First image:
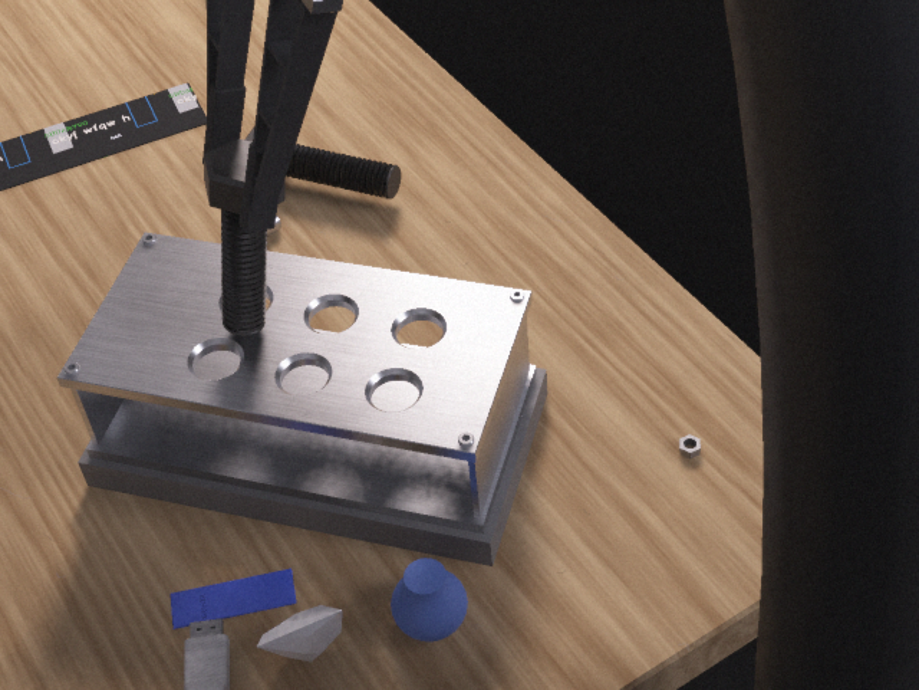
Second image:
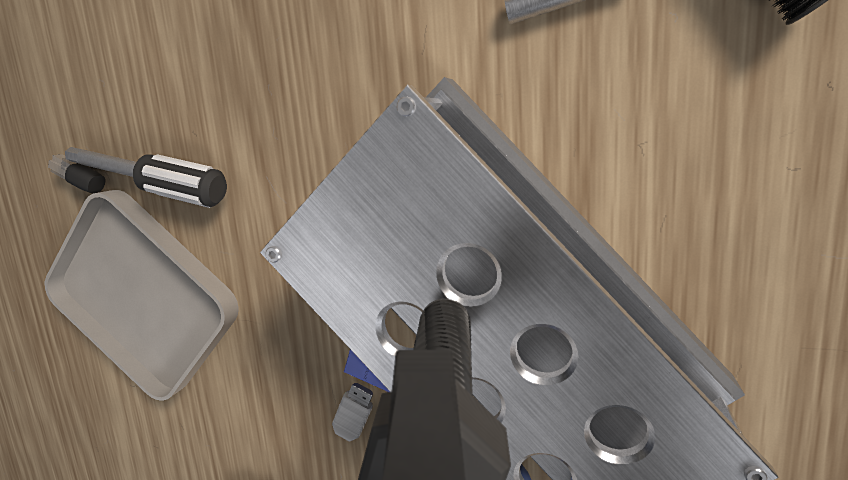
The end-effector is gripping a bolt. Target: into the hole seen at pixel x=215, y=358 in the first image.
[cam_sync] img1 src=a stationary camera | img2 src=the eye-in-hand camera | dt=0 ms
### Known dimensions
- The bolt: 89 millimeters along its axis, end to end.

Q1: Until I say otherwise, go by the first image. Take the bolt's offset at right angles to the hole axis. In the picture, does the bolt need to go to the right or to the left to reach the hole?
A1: It needs to go to the left.
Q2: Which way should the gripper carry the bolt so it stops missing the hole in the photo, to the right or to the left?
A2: It should carry it to the left.
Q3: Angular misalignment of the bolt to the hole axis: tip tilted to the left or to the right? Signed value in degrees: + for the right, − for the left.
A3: -11.0
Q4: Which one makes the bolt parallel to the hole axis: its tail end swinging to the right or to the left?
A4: left
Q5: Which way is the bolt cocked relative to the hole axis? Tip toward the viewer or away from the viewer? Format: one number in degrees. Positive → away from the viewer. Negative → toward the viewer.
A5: -2.5
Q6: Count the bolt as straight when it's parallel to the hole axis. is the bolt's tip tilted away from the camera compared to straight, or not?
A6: no
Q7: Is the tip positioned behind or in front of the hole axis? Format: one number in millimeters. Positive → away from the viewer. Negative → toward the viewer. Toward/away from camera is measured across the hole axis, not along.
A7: 12.3
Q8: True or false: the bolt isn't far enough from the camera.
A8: False
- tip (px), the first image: [243, 322]
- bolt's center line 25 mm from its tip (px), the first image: [243, 280]
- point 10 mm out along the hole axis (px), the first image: [211, 343]
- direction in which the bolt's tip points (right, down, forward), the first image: [-0.10, 0.74, 0.67]
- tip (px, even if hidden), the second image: [445, 321]
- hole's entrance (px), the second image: [404, 330]
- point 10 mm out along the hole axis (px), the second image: [396, 341]
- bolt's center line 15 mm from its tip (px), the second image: [443, 337]
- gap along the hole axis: 5.2 mm
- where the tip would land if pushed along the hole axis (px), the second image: [448, 315]
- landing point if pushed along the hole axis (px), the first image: [245, 330]
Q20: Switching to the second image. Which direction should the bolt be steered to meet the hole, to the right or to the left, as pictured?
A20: It should be steered to the left.
